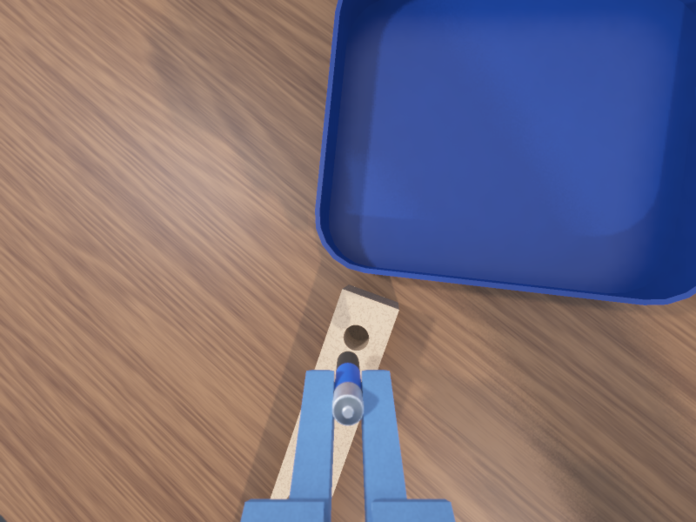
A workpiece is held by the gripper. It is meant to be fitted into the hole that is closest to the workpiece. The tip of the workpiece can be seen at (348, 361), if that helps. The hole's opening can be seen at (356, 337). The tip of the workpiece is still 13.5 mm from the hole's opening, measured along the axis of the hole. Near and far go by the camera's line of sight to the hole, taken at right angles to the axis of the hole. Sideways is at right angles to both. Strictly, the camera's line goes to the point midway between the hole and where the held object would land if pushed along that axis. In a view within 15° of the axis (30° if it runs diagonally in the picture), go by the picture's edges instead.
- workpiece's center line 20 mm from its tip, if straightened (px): (341, 378)
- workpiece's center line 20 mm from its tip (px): (348, 379)
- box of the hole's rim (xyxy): [343, 324, 369, 350]
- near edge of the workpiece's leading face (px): (352, 352)
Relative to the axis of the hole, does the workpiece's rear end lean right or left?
right
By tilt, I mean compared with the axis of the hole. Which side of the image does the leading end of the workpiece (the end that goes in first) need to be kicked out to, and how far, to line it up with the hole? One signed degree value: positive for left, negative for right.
-8°
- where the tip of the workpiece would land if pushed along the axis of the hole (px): (351, 352)
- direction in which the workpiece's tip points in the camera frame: [0.00, -0.04, 1.00]
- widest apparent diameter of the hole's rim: 26 px
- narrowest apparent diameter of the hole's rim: 25 px
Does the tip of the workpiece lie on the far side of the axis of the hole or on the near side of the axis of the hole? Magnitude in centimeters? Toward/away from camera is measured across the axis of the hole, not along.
0.8 cm to the far side
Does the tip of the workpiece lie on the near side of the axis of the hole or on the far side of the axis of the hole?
far side
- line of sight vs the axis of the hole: 17°
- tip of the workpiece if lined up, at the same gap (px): (352, 345)
